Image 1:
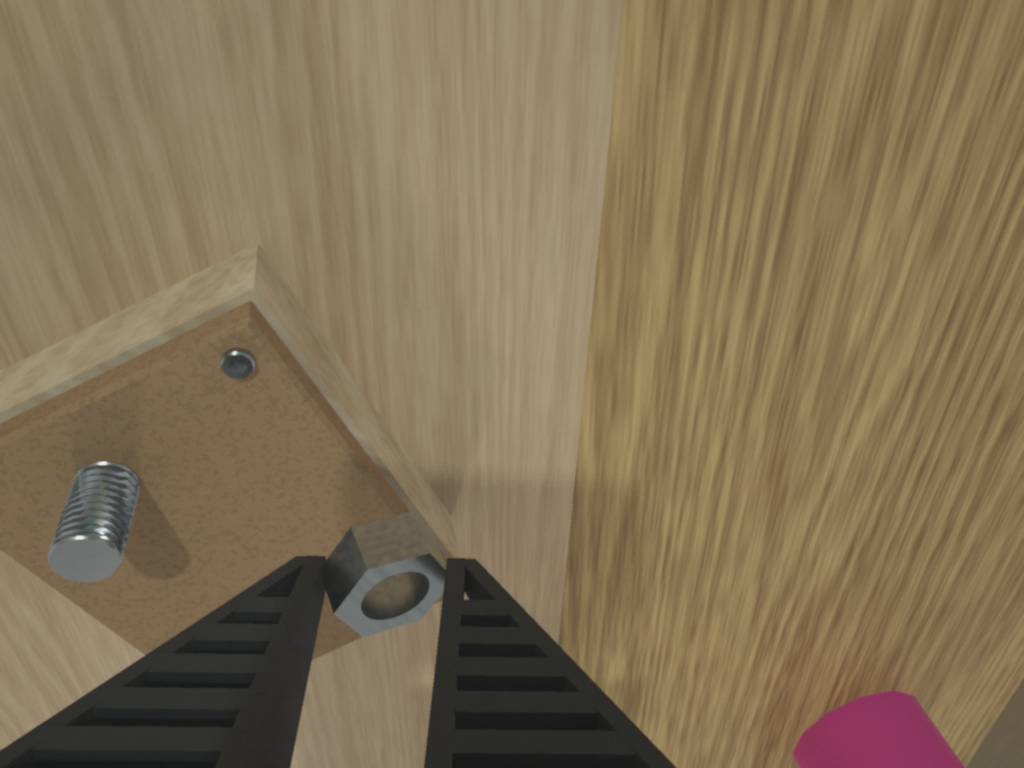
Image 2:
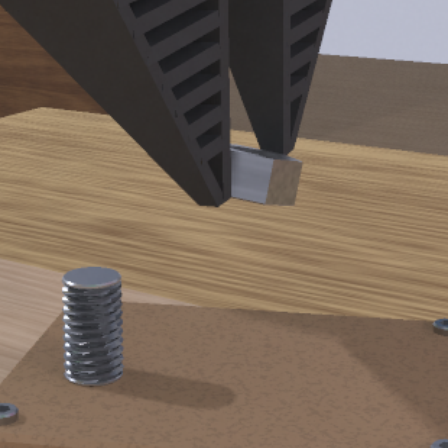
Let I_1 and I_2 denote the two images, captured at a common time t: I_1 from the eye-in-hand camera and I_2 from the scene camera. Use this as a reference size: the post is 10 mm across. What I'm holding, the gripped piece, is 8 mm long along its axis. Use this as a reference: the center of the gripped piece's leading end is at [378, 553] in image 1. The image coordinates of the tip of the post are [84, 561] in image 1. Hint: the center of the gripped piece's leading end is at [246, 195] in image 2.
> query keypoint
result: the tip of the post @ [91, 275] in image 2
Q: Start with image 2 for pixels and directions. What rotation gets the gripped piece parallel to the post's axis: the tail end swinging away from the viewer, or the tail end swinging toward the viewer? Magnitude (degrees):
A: Toward, 7 deg

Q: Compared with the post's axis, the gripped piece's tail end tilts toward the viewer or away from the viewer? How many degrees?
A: Away, 7 deg

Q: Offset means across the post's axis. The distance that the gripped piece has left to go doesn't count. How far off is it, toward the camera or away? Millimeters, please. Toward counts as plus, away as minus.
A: -32 mm

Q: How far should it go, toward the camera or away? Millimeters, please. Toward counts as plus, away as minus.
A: +32 mm

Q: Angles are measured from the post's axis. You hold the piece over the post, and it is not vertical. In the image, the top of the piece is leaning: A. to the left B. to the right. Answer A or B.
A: B

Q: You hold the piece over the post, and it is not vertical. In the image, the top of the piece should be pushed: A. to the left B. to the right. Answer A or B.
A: A

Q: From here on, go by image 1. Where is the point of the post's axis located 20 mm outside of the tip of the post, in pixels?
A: [48, 681]

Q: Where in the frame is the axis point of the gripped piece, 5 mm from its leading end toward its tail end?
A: [388, 577]

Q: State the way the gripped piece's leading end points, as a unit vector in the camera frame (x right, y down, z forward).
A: [-0.43, -0.60, 0.68]

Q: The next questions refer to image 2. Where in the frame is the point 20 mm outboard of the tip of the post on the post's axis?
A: [88, 155]

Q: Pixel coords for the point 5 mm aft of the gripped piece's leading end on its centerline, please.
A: [251, 169]

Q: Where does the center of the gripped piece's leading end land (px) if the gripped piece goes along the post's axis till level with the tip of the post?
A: [246, 218]

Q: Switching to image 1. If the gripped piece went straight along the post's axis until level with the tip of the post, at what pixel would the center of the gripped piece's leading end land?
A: [375, 532]
